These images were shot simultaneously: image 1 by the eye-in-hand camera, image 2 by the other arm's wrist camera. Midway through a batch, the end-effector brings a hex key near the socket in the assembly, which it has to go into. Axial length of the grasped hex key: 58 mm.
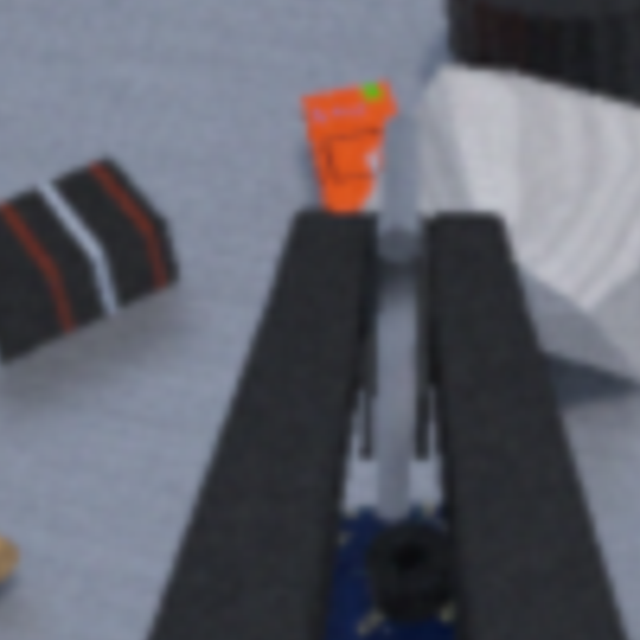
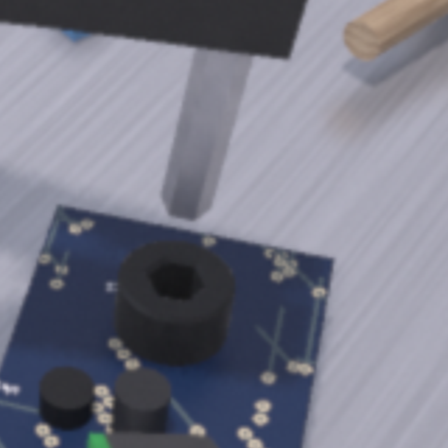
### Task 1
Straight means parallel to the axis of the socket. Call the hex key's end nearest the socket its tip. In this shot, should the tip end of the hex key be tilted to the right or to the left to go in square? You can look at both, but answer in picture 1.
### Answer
It should be tilted to the right.
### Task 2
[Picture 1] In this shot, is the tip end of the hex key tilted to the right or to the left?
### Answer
It's tilted to the left.
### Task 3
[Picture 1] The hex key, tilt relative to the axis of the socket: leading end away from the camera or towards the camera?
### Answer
Towards
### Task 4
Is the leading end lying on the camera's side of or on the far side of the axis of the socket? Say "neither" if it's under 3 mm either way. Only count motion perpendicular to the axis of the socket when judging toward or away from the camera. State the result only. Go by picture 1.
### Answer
neither
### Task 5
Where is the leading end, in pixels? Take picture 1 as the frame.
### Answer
(392, 509)
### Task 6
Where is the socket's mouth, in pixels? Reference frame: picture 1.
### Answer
(407, 554)
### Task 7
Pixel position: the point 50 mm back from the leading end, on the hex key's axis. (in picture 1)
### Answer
(400, 184)
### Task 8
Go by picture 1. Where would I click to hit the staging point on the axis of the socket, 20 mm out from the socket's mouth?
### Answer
(391, 448)
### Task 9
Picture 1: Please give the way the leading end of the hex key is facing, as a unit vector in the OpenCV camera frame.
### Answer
[-0.04, 0.88, 0.48]
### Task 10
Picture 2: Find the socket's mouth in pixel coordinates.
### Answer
(176, 278)
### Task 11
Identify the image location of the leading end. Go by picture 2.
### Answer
(185, 204)
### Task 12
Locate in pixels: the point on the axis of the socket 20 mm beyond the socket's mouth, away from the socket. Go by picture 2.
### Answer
(198, 127)
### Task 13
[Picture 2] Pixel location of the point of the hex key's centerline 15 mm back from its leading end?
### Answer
(212, 99)
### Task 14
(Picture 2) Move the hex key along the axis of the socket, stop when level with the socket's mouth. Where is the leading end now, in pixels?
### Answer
(175, 270)
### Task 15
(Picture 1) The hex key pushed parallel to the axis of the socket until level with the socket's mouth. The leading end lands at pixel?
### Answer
(399, 556)
